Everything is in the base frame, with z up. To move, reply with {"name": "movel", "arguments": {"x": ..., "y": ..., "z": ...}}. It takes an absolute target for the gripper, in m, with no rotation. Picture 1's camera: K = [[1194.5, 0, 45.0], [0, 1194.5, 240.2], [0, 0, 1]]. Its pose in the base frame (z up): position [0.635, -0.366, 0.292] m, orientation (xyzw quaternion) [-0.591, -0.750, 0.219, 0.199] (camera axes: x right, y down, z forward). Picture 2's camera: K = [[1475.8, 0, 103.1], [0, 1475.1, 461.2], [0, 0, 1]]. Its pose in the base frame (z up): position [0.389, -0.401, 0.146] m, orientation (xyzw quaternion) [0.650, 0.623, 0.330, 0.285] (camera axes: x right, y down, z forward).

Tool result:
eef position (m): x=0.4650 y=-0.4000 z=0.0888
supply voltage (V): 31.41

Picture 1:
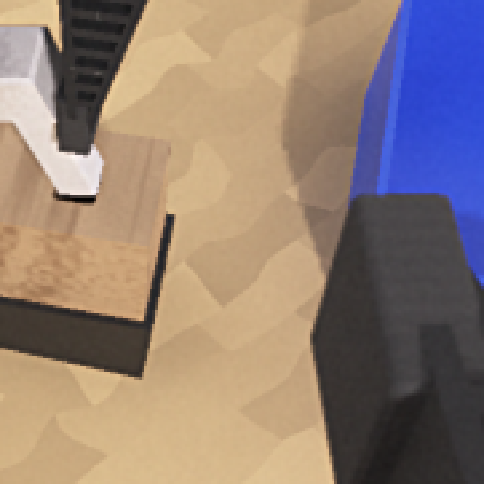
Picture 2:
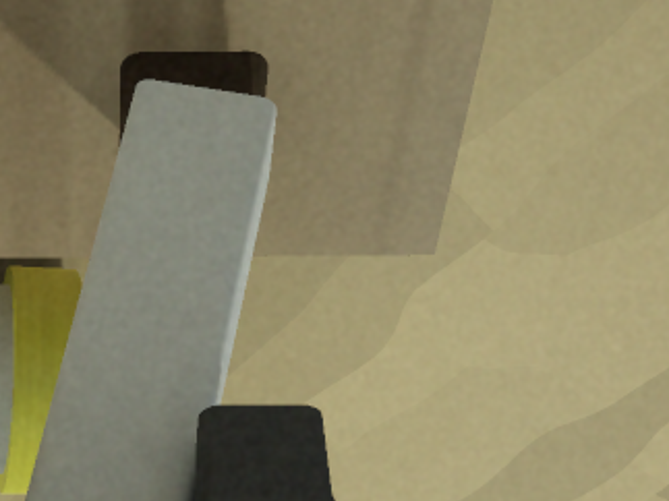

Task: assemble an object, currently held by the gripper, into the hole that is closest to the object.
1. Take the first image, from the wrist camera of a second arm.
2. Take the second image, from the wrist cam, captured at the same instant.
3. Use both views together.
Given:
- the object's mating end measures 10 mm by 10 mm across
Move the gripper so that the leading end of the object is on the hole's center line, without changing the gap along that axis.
{"name": "movel", "arguments": {"x": 0.4655, "y": -0.4007, "z": 0.0887}}
